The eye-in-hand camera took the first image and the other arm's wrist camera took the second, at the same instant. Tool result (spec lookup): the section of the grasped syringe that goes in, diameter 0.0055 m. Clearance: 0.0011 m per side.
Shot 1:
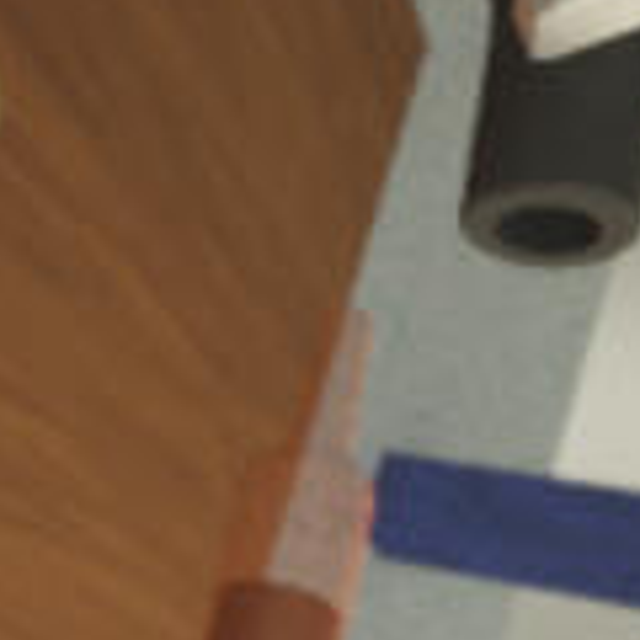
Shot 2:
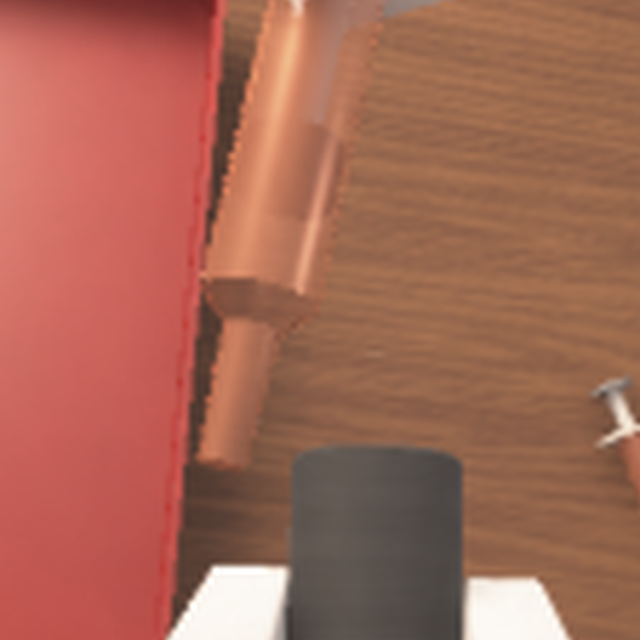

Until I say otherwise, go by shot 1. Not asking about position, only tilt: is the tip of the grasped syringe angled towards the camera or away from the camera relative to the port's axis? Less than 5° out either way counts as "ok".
Away
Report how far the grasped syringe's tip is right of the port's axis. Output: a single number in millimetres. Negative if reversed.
-14
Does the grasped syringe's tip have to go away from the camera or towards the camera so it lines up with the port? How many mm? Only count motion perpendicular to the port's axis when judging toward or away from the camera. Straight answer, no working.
Towards, 15 mm
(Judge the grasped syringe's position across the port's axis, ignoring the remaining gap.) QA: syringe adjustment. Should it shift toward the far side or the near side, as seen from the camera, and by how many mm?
Near side, 15 mm
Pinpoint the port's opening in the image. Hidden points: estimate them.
(547, 231)
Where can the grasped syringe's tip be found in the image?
(348, 318)
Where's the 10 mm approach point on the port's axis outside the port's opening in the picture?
(525, 363)
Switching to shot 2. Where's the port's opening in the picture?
(377, 459)
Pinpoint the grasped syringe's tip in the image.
(221, 465)
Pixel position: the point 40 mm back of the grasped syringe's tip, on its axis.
(310, 75)
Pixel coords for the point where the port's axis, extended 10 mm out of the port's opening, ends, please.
(380, 335)
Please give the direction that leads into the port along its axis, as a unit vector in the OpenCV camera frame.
[-0.03, 0.96, -0.27]
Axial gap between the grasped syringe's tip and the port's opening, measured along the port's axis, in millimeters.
2 mm
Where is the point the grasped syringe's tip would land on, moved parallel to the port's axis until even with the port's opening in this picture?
(220, 488)
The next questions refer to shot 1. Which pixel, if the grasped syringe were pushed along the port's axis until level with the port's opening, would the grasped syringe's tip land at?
(352, 295)
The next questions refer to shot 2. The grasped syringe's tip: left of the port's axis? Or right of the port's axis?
Left
